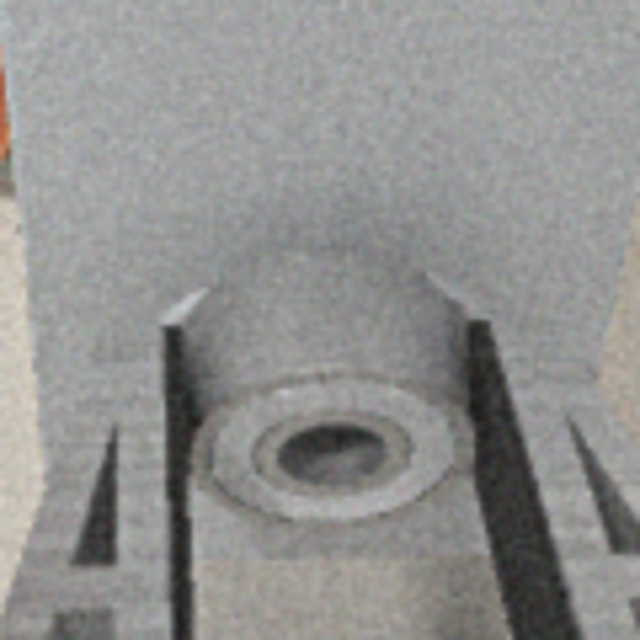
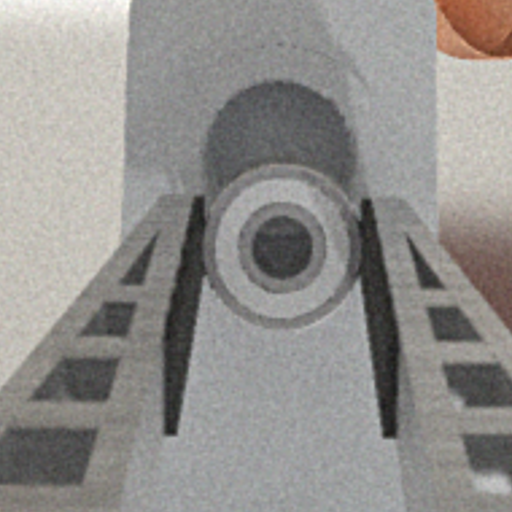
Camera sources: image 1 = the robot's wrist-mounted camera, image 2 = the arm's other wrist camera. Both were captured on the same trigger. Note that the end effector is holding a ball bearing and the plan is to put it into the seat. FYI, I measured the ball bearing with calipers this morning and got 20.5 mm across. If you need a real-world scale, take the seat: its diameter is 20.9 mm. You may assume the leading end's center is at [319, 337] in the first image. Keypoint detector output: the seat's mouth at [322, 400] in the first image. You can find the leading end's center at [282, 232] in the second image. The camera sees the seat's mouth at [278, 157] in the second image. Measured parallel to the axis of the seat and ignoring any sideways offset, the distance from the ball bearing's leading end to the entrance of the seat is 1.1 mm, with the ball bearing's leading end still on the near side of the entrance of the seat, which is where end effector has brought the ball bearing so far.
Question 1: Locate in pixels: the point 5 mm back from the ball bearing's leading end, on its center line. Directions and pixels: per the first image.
[326, 397]

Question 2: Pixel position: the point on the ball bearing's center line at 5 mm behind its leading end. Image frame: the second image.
[282, 239]

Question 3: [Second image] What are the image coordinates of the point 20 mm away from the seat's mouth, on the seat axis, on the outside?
[277, 179]

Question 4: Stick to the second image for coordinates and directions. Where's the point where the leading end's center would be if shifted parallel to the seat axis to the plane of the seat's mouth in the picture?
[282, 230]

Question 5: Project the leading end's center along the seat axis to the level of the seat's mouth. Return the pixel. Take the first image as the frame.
[318, 324]

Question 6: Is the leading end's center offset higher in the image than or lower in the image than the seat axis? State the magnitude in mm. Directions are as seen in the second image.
10 mm lower

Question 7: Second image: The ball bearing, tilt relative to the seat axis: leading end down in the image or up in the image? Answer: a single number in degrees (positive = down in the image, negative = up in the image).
0.0
